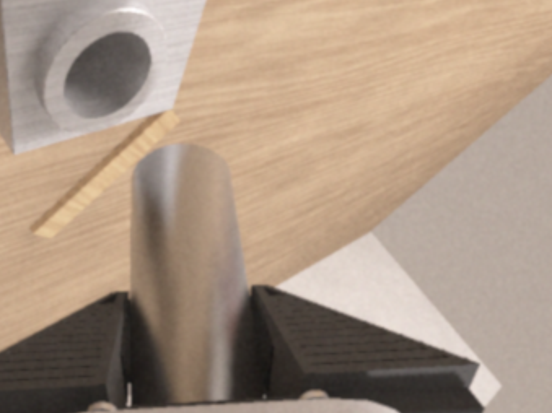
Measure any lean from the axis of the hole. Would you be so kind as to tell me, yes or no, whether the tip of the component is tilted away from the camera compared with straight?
Yes
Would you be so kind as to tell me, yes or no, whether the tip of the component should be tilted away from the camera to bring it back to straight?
No
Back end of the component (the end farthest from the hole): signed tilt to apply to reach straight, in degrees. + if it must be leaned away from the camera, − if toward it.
25°
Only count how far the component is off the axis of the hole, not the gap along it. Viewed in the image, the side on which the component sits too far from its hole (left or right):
Left
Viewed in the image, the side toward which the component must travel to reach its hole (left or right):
Right
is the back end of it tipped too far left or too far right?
left
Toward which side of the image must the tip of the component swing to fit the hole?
Left
